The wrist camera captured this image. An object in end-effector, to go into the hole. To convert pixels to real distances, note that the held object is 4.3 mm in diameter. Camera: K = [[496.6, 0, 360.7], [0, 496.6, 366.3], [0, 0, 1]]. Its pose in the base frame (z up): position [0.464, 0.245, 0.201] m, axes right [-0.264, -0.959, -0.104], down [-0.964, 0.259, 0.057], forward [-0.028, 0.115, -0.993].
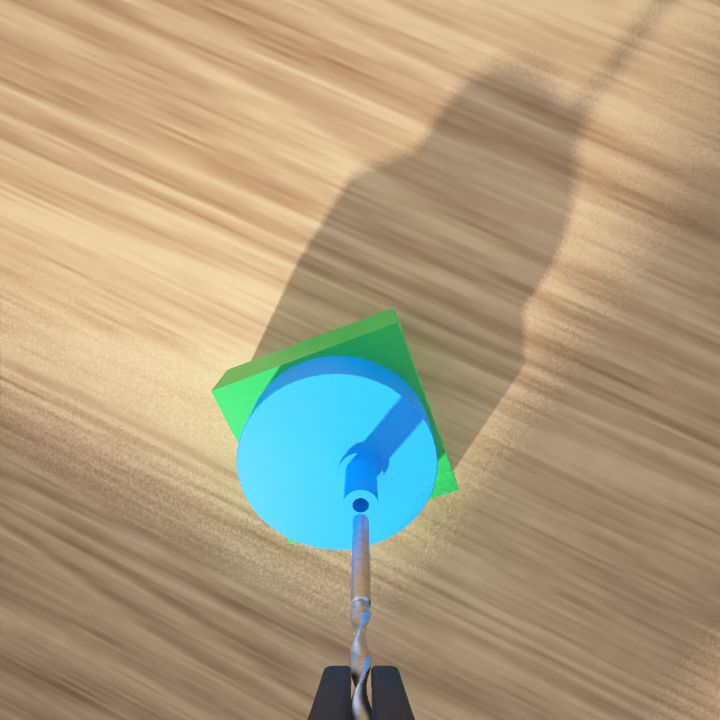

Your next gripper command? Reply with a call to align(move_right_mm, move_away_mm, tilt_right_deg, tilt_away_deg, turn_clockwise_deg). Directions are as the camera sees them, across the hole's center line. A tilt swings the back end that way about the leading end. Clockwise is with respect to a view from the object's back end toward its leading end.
align(0.0, 0.1, 0, 0, 0)
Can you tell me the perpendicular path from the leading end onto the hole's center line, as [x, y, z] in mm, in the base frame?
[-0.1, 0.0, 0.0]
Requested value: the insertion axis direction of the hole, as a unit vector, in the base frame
[0.29, 0.02, -0.96]
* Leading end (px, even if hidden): [360, 519]
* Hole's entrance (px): [360, 505]
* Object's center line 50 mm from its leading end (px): [361, 706]
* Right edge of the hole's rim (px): [369, 505]
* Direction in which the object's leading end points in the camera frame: [0.00, -0.33, 0.94]
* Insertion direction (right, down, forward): [0.00, -0.33, 0.94]
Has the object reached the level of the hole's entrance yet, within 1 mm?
No
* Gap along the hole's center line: 6.6 mm
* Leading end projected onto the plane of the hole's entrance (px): [360, 504]
